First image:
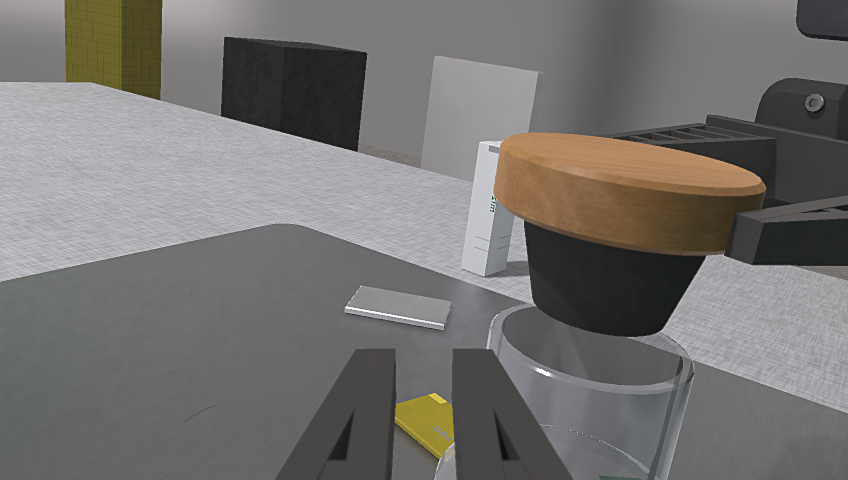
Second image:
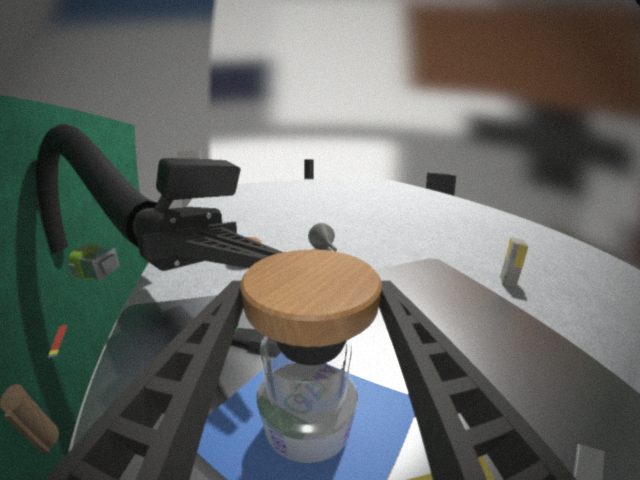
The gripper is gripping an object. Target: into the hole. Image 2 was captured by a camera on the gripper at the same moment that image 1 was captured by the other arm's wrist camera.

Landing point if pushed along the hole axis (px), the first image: [592, 333]
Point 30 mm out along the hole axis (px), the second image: [304, 279]

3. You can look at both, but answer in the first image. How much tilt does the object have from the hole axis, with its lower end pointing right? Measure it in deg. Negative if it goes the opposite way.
0
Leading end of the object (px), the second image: [311, 341]

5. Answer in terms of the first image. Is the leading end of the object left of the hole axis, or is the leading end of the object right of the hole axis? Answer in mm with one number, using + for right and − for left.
0.0

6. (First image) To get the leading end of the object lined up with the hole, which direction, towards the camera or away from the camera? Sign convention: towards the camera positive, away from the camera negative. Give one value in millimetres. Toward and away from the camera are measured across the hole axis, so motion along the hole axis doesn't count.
3.5

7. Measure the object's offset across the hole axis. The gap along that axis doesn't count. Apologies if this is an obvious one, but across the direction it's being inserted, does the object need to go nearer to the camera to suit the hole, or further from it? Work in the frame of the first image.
nearer
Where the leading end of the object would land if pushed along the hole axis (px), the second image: [311, 351]
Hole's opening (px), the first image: [590, 341]
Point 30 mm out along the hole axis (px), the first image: [624, 178]
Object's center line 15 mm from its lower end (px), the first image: [613, 229]
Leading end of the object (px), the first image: [597, 308]
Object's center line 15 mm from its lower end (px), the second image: [311, 309]

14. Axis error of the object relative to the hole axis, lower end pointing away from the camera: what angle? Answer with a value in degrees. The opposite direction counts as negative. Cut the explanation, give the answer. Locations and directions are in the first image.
0
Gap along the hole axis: 5.1 mm
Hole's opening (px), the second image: [306, 346]
